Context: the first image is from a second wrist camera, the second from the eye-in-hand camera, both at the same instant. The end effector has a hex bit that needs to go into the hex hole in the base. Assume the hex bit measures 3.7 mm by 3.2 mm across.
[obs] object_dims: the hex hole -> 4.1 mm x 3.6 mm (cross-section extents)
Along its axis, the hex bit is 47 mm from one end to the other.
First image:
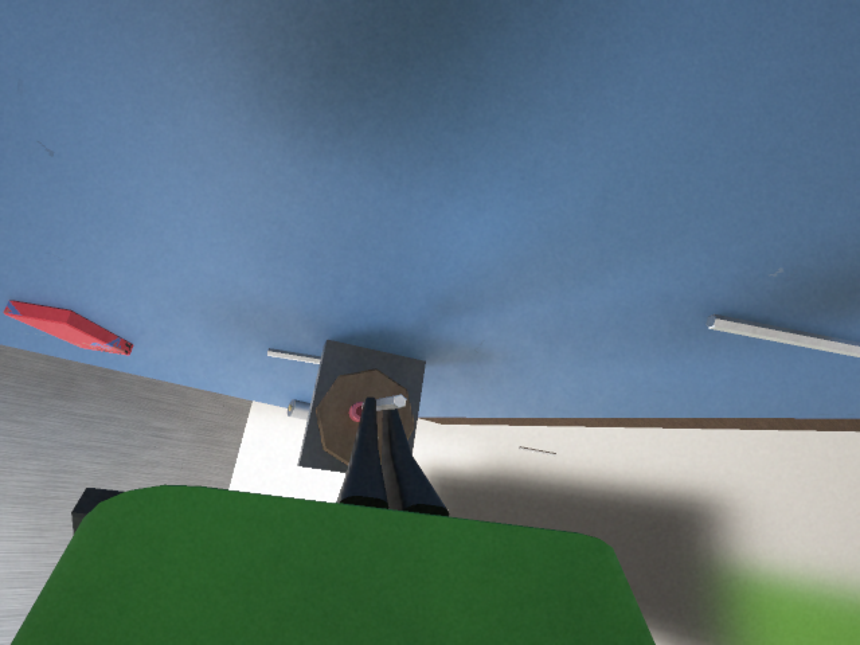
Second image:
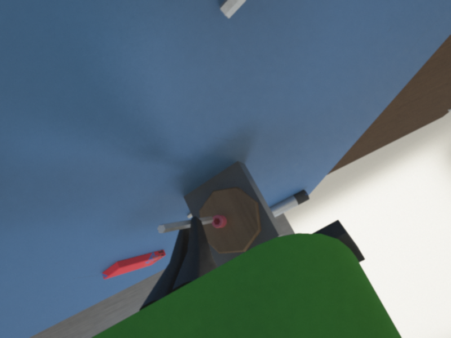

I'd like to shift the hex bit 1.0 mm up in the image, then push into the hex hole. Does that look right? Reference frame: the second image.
Not yet. That move goes the wrong way. Swing the hex bit's tail end 4° up in the image and 2° away from the camera, pivoting on its tip. Move the hex bit 1.0 mm down in the image. Then slide it straight in.
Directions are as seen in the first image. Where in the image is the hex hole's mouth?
(360, 411)
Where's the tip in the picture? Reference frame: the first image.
(366, 406)
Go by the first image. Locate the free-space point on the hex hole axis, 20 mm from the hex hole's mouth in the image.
(372, 405)
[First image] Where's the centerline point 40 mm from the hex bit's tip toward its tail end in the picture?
(393, 402)
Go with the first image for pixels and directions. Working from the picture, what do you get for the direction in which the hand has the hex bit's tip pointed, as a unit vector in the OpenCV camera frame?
[-0.32, 0.20, 0.93]
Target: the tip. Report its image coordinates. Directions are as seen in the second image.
(210, 219)
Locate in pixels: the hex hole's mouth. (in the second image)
(216, 221)
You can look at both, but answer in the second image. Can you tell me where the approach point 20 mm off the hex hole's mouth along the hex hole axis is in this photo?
(199, 222)
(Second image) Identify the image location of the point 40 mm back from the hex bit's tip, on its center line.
(170, 227)
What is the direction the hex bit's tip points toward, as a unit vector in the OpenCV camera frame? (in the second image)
[0.36, 0.08, 0.93]
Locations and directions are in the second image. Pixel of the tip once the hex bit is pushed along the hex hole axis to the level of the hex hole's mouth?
(216, 219)
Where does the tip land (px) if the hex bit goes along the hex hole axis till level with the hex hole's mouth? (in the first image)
(362, 408)
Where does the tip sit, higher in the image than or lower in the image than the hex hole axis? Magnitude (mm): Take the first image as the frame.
higher, 1.0 mm
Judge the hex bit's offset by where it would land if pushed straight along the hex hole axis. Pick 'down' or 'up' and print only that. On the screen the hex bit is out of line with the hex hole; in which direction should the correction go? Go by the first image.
down
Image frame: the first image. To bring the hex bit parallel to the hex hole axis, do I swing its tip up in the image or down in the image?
down
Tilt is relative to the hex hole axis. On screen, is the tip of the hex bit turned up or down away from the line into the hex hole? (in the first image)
up
